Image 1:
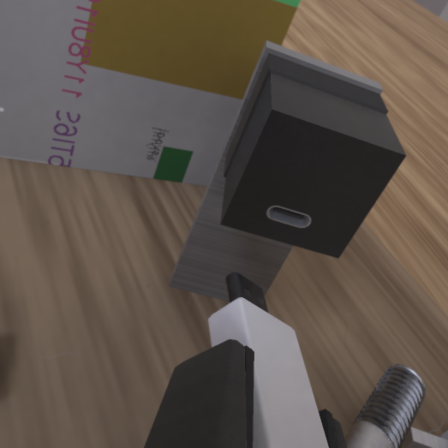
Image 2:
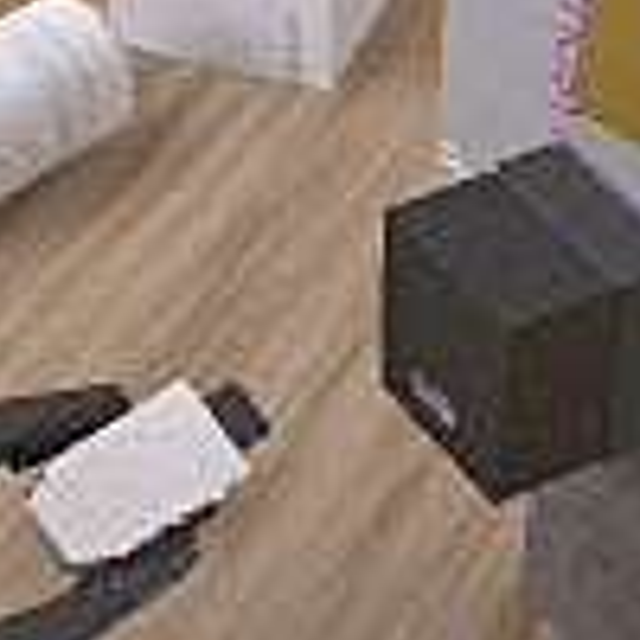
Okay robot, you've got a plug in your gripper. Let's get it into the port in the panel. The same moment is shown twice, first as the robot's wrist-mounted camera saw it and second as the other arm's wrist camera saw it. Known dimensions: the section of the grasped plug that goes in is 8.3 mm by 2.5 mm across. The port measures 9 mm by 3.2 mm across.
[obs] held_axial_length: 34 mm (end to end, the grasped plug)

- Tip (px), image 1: (244, 283)
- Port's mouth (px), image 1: (288, 216)
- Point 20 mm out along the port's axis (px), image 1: (294, 295)
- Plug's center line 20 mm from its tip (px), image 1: (272, 414)
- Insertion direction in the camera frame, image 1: [0.00, -0.52, 0.85]
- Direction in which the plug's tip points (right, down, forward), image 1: [-0.21, -0.58, 0.79]
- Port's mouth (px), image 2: (432, 397)
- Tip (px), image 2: (251, 406)
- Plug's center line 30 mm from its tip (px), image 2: (67, 523)
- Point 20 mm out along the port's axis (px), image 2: (297, 451)
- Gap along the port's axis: 21.1 mm
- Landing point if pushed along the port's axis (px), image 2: (393, 350)
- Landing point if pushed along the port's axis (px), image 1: (247, 200)
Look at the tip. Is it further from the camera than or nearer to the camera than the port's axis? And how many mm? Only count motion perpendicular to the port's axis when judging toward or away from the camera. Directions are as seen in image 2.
Further, 5.8 mm
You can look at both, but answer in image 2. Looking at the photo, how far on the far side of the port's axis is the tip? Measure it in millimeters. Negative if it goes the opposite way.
5.8
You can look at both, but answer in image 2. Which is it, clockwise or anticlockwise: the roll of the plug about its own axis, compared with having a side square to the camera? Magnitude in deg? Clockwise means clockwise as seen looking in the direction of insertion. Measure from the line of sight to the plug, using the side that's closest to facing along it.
Unclear from this view: somewhere between 6° clockwise and 39° anticlockwise. I'd look again from closer, or from another side.
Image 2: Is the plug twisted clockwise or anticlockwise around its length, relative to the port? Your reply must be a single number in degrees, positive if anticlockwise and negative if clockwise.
-32
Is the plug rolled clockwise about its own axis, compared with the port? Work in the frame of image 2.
Yes
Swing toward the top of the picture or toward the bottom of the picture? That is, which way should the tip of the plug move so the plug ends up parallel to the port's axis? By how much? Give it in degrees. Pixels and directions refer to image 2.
Down, 10°
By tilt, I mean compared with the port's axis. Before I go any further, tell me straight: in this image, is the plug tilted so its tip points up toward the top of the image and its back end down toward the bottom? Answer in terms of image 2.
Yes
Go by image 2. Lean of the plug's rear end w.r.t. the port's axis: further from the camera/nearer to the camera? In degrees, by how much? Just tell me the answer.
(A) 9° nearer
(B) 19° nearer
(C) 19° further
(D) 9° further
A
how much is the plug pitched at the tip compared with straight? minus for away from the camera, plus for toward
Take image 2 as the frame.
-9°
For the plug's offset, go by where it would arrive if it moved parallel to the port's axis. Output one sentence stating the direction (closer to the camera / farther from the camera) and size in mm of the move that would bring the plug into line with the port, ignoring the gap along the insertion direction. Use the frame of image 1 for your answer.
Move it 4.4 mm farther from the camera.
